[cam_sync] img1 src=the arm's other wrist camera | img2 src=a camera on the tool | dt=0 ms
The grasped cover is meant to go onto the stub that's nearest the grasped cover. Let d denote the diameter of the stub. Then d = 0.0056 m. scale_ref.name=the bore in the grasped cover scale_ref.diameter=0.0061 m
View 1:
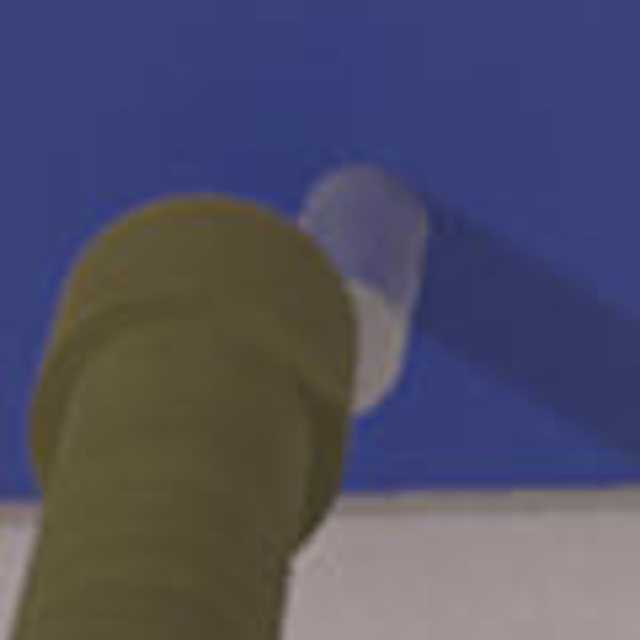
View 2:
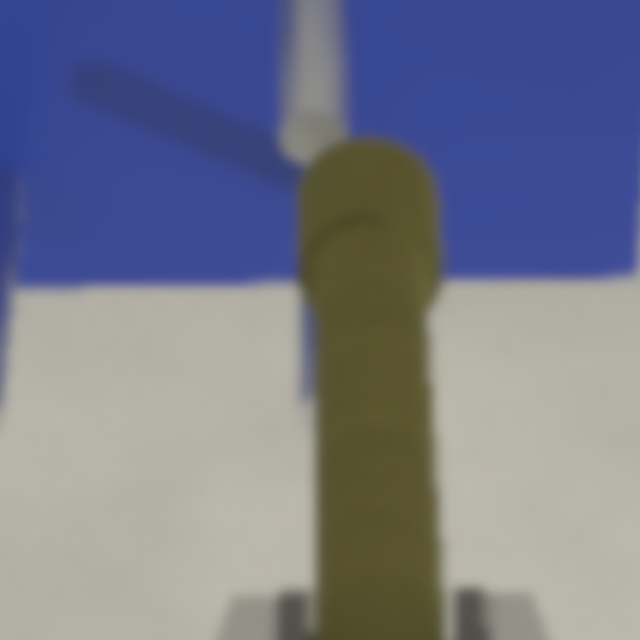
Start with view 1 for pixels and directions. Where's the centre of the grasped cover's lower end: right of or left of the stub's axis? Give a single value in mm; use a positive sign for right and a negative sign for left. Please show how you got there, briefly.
Leading end at [208, 338], stub at [330, 347]
Gap along the axis ≈ 5.6 mm
Pushed straight on, it lands at [218, 314]
Its miss has a component of 111.6 px left
Scale that way ≈ 25.59 px/mm
Offset = 111.6 / 25.59 = 4.4 mm
Answer: -4.4
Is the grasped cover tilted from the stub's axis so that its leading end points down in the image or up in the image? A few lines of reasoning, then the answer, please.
Leading end at [208, 338]
20 mm back along its center line: [170, 526]
If it were straight, that would be at [168, 433]
The difference has a component of 94.7 px down in the image
At about 28.5 px/mm, that's 94.7 / 28.5 = 3.3 mm
Its tail end leans asin(3.3 / 20) = 9° that way, so its leading end points up in the image
Answer: up
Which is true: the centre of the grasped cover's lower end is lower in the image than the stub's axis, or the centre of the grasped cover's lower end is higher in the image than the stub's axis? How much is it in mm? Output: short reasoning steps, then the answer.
Leading end at [208, 338], stub at [330, 347]
Gap along the axis ≈ 5.6 mm
Pushed straight on, it lands at [218, 314]
Its miss has a component of 32.4 px up in the image
Scale that way ≈ 25.41 px/mm
Offset = 32.4 / 25.41 = 1.3 mm
Answer: 1.3 mm higher
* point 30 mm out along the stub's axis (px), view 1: [289, 494]
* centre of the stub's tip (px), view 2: [313, 138]
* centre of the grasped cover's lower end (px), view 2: [367, 196]
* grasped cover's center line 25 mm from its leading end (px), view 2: [373, 377]
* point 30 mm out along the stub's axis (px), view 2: [314, 402]
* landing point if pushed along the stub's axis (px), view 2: [366, 150]
